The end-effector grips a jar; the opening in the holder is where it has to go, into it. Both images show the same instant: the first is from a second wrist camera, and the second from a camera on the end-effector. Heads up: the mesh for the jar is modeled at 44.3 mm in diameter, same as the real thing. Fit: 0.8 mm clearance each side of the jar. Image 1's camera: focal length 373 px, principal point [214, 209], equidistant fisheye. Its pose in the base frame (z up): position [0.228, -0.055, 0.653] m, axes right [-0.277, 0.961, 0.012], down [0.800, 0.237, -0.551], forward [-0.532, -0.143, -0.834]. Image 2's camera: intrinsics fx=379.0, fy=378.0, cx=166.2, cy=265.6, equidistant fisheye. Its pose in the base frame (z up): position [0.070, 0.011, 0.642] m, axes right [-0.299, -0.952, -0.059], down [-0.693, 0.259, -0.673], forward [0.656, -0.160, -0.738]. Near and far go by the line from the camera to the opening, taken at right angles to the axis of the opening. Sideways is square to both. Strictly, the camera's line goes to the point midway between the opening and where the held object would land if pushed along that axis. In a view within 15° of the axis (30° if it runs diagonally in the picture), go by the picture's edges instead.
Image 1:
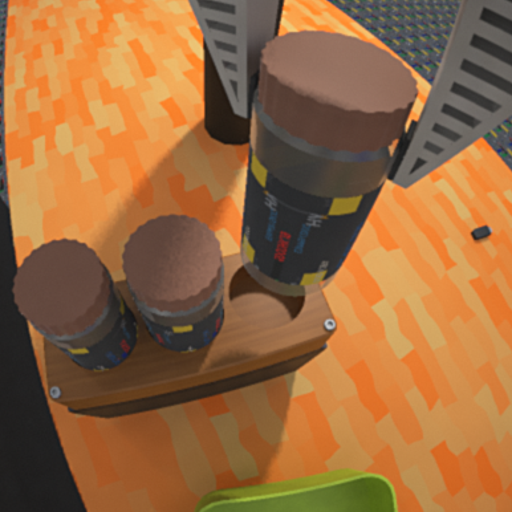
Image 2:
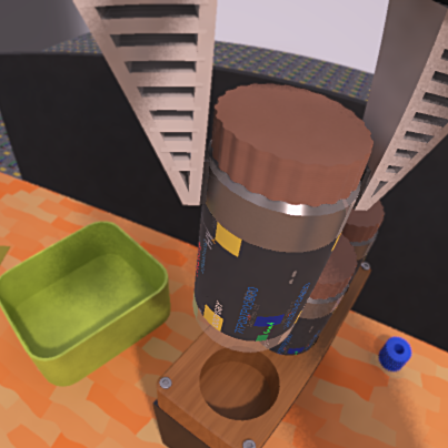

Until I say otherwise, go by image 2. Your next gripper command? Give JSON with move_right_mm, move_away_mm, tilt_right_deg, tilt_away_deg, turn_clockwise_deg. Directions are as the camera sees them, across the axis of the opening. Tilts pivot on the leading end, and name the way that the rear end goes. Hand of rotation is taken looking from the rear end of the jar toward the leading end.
{"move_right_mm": 10.1, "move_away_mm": -4.1, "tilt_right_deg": -1, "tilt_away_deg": 1, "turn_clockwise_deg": 0}

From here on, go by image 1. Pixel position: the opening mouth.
[267, 291]

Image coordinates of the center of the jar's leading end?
[291, 251]

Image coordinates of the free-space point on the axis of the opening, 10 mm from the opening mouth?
[269, 284]

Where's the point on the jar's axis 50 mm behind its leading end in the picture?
[315, 168]

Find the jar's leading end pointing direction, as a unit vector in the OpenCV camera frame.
[0.00, 0.62, 0.78]

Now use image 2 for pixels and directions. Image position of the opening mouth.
[240, 381]

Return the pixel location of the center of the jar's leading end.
[244, 307]

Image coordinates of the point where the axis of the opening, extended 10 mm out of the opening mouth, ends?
[243, 374]

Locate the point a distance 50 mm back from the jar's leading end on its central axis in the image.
[269, 223]

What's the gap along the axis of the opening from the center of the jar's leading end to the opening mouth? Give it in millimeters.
64.4 mm

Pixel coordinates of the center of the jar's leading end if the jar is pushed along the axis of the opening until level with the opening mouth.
[225, 369]

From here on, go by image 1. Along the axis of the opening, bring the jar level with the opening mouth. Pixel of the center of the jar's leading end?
[272, 308]
